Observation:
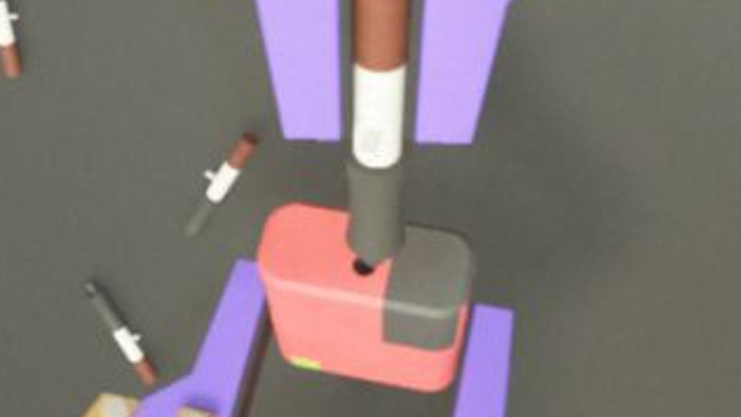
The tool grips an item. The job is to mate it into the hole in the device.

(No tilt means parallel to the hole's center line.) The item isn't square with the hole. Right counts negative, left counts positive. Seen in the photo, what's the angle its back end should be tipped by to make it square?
2°
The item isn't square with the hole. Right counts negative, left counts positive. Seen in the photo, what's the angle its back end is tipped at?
-2°
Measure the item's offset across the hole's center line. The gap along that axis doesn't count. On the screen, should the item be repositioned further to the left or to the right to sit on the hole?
It should be repositioned further to the left.
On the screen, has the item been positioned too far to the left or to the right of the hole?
It has been positioned too far to the right.
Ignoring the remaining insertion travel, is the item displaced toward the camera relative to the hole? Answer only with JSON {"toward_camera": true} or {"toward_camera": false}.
{"toward_camera": true}
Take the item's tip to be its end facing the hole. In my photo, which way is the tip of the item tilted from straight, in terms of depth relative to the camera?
Toward the camera
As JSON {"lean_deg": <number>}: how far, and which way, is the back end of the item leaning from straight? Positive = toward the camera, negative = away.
{"lean_deg": -10}
